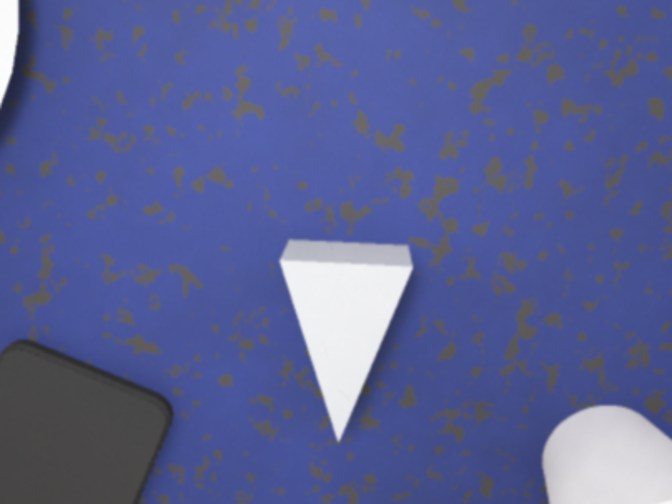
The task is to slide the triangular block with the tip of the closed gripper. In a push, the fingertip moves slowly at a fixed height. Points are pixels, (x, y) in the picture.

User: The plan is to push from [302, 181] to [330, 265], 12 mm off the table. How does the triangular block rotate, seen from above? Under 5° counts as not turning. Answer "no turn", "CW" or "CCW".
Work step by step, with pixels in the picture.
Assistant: In the picture, it goes mostly down.
The center of mass is at [344, 313].
The push's line passes through the center of mass.
Pushing down, through the center of mass, slides it with almost no turn.
Answer: no turn
